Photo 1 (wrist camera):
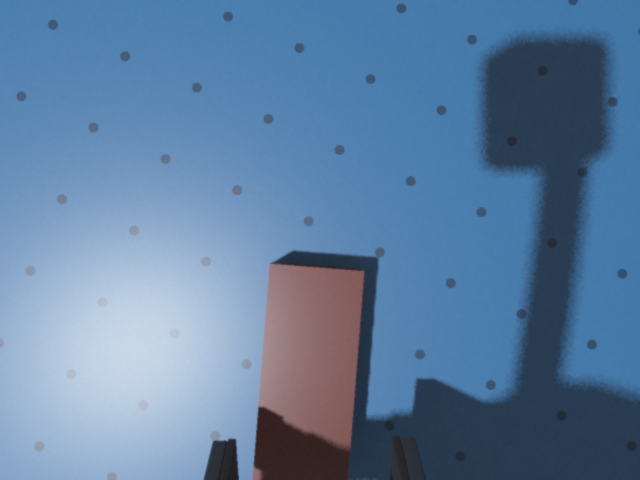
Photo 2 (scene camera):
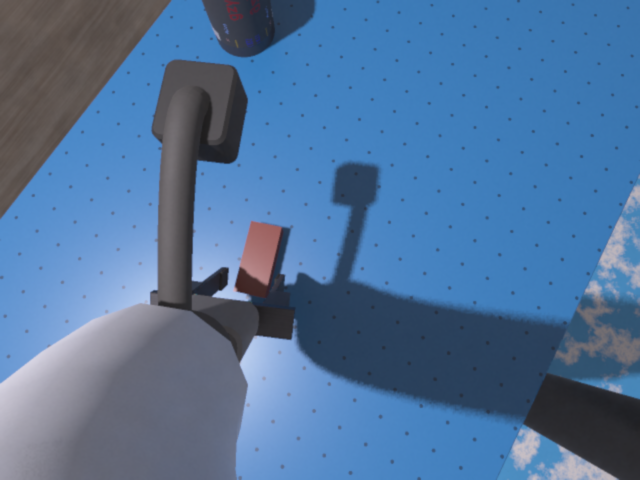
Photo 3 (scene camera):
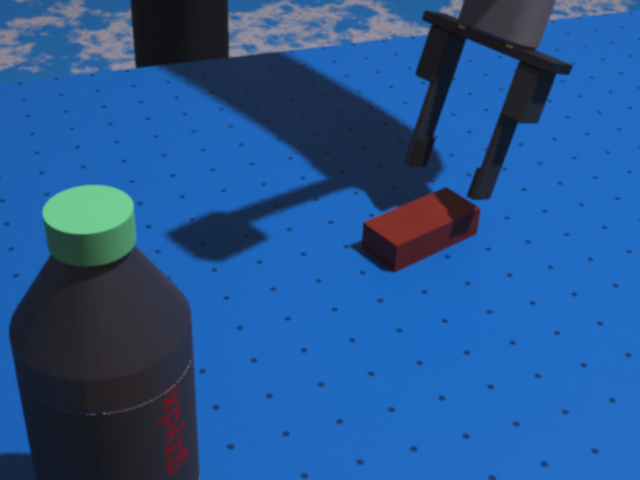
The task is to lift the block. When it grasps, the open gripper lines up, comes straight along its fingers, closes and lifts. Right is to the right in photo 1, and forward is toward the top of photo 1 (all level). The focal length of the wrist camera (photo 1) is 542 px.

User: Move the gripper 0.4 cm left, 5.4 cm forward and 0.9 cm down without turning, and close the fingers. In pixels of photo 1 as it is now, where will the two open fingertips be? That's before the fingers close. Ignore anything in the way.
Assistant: (229, 267) and (373, 265)

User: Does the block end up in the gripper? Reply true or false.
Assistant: false

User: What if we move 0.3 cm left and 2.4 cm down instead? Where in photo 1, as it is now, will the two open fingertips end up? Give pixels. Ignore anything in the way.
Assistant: (238, 431) and (370, 429)

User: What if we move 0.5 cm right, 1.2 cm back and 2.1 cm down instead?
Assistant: (262, 470) and (396, 468)
